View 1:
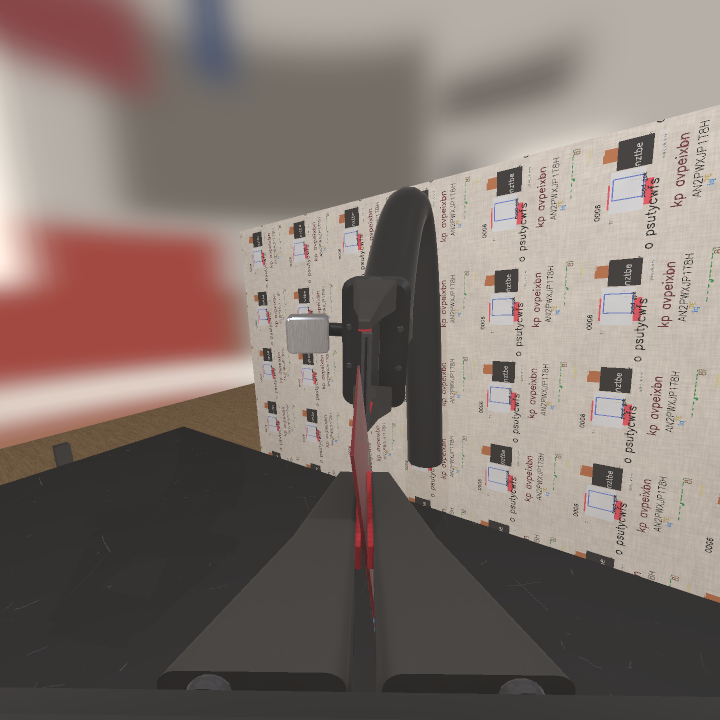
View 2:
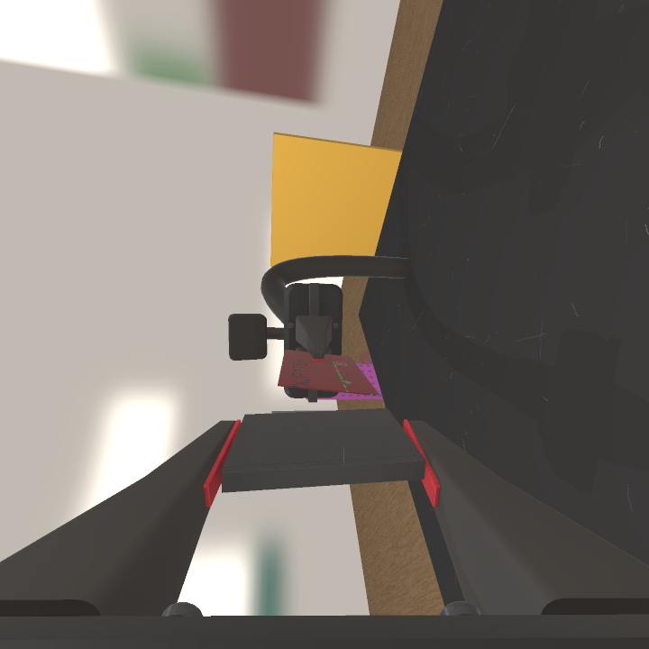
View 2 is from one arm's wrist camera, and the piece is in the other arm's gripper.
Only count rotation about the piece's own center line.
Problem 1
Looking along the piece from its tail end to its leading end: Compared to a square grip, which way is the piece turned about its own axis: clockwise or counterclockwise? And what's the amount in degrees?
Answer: 6.6 degrees counterclockwise

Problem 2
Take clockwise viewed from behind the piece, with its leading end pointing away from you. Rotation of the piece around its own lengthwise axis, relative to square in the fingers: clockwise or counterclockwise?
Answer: counterclockwise

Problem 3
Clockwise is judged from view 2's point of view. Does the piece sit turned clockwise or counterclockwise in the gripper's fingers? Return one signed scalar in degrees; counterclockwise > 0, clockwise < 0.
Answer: -6.6

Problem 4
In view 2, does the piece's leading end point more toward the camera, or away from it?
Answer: toward

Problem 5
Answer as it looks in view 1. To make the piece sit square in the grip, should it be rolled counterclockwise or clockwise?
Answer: clockwise
